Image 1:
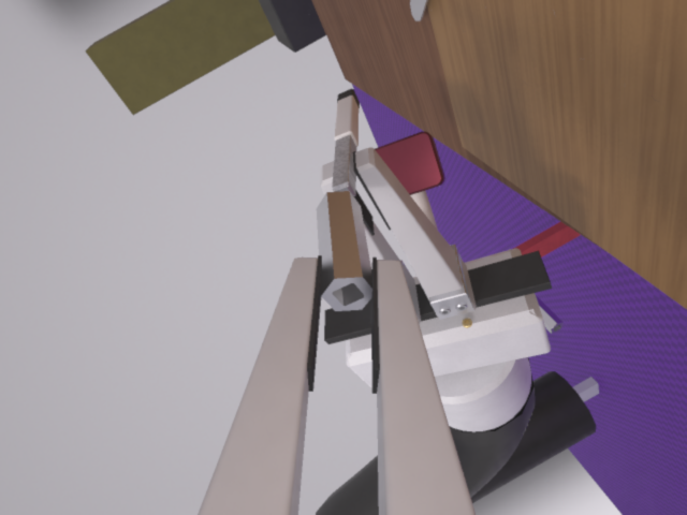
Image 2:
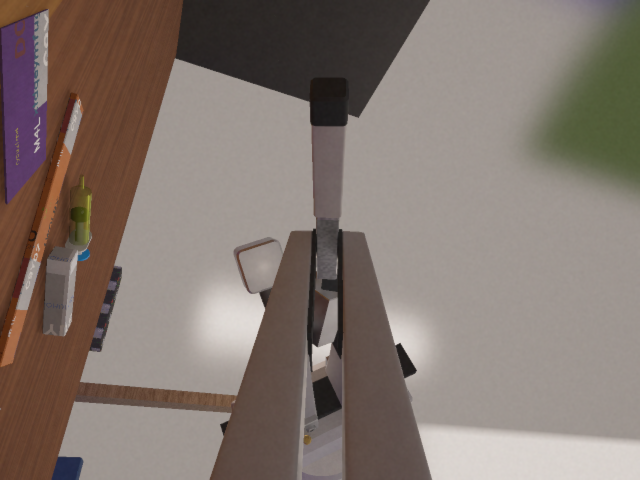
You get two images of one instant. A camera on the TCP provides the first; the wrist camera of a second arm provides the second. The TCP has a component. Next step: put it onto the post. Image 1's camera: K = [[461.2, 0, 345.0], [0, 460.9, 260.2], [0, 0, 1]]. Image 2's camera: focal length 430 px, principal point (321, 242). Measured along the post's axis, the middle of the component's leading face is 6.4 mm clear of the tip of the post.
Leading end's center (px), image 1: (338, 207)
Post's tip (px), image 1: (343, 193)
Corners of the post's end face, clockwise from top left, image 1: (333, 190), (347, 185), (354, 197), (340, 201)
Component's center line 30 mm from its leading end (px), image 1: (345, 270)
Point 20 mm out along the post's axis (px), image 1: (341, 233)
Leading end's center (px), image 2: (331, 282)
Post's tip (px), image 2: (326, 272)
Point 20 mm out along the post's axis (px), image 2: (326, 301)
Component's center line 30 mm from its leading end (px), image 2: (322, 321)
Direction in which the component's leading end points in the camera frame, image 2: [0.11, -0.60, -0.80]
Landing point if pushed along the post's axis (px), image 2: (331, 272)
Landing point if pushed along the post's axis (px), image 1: (339, 195)
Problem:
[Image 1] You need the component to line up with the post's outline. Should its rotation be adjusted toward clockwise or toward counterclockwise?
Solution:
It should be adjusted toward clockwise.
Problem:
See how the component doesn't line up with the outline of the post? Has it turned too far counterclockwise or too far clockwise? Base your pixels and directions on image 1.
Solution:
counterclockwise
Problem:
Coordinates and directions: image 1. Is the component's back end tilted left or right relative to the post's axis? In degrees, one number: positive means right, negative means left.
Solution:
+6.0
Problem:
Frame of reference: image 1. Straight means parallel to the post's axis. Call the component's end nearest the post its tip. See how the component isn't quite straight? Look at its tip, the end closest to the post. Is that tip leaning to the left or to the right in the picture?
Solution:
Left
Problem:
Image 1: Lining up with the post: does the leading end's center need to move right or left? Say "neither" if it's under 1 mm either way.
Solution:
Right
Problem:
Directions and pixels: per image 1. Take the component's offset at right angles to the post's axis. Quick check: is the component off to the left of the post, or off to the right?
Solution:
It's off to the left.
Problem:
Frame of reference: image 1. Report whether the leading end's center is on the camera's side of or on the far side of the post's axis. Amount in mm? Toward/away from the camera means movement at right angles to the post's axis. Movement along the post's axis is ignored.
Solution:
Far side, 0.7 mm
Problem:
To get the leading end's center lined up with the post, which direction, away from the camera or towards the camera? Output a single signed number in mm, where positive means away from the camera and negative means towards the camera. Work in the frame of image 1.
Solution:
-0.7
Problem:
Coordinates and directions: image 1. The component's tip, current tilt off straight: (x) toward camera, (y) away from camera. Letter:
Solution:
y
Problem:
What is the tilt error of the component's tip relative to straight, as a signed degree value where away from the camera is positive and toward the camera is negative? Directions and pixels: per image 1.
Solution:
+2.4°
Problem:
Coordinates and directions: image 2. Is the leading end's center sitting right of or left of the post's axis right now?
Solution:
Right
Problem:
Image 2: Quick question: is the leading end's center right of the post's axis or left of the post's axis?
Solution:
Right
